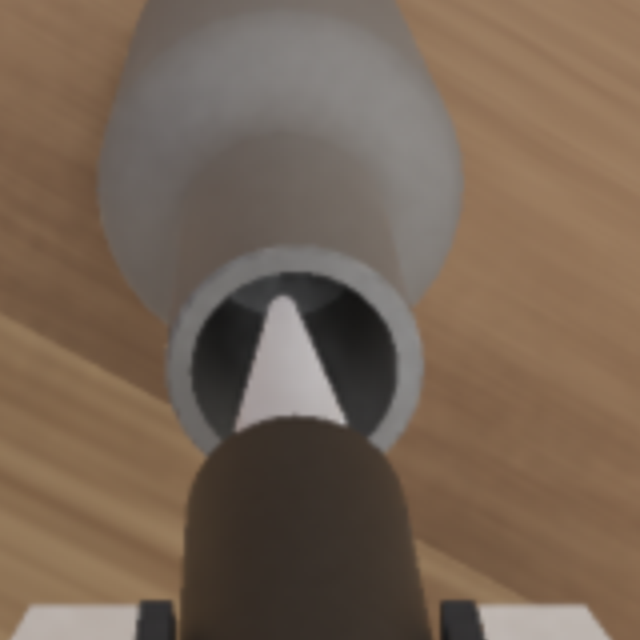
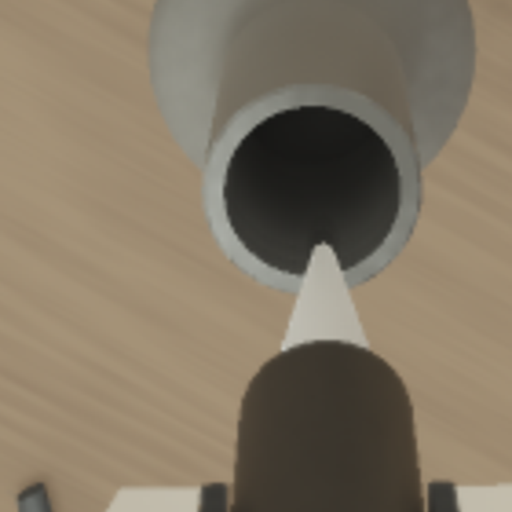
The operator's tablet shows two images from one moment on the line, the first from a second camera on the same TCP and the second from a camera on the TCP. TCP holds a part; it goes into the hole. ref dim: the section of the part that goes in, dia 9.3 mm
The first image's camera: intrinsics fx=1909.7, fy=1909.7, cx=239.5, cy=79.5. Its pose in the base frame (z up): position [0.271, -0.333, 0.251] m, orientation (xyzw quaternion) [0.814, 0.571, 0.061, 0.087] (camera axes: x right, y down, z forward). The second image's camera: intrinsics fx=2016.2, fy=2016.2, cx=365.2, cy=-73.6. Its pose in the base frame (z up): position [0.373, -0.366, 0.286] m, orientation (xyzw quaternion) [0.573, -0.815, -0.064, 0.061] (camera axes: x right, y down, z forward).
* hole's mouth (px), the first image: (294, 371)
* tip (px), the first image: (282, 308)
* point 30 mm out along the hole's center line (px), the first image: (308, 548)
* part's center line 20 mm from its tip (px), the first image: (289, 409)
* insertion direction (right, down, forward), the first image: [0.00, -0.21, 0.98]
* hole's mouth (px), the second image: (312, 191)
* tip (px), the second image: (323, 253)
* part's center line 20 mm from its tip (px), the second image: (324, 337)
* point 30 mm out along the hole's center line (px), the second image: (312, 313)
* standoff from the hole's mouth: 1.1 mm
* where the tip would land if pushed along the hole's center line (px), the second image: (323, 249)
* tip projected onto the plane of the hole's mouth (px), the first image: (282, 303)
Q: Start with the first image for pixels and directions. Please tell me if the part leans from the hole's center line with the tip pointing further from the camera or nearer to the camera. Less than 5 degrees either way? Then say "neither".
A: neither
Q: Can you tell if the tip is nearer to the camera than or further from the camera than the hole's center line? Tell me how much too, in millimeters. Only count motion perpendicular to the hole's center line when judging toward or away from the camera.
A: 5.4 mm nearer
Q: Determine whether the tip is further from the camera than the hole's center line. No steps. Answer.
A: no
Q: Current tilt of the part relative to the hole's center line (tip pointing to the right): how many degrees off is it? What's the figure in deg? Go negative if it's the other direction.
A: 0
